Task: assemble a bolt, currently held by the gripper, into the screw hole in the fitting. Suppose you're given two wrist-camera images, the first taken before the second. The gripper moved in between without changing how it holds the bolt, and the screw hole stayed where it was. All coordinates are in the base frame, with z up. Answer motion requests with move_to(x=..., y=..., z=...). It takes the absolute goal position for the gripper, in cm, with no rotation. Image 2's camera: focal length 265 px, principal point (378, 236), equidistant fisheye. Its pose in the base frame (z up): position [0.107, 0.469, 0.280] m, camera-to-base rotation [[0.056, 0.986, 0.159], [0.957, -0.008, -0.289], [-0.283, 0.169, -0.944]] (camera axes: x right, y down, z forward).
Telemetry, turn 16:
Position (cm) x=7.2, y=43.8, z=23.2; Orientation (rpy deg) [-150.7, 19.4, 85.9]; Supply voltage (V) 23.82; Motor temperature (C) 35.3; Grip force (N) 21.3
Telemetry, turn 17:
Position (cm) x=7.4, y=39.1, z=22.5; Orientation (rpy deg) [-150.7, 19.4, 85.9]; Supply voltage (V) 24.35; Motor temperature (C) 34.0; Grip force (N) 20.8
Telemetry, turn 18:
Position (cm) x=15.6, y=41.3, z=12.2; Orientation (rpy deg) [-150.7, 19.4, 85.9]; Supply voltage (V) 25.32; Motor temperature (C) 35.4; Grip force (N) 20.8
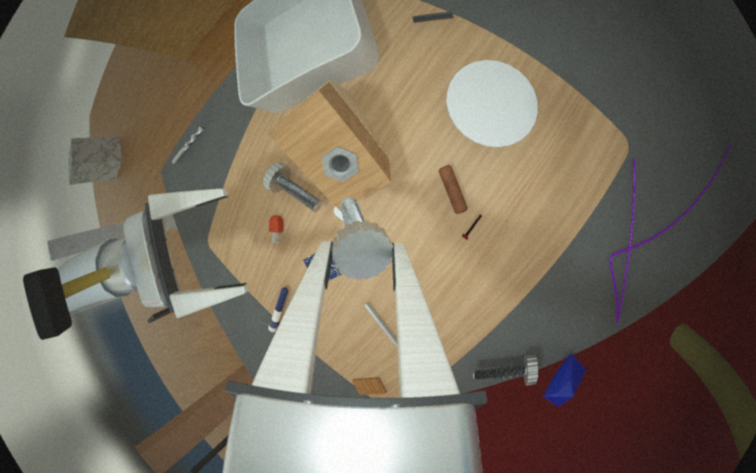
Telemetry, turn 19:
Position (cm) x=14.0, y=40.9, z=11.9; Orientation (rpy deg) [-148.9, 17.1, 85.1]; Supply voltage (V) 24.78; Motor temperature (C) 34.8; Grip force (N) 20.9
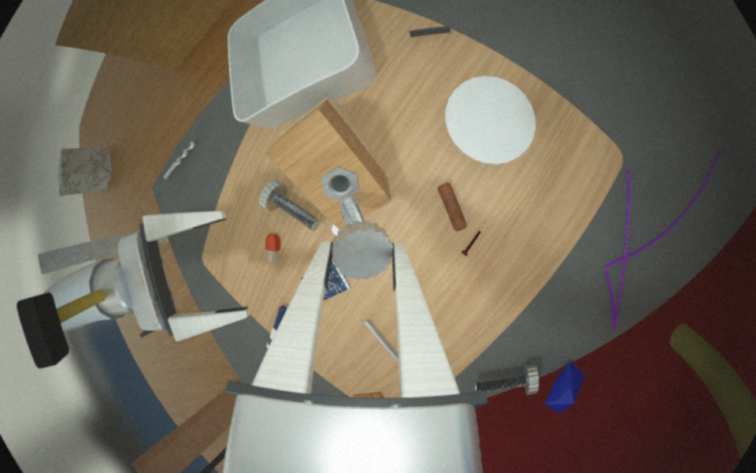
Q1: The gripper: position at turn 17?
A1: x=7.4, y=39.1, z=22.5
